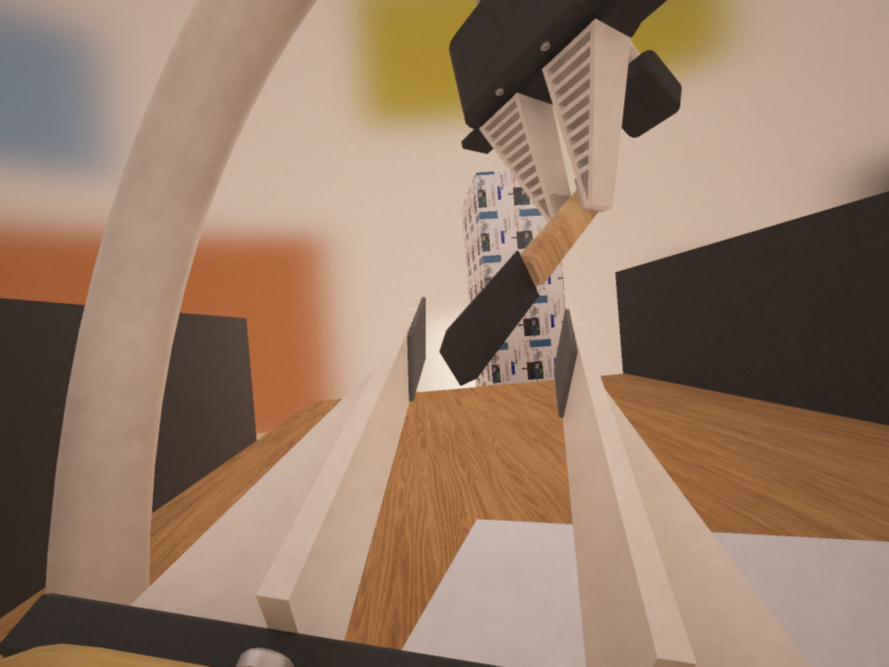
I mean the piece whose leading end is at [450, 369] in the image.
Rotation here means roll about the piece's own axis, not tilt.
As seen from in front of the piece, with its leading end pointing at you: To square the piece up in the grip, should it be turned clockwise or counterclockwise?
counterclockwise
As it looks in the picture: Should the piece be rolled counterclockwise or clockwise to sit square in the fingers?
counterclockwise
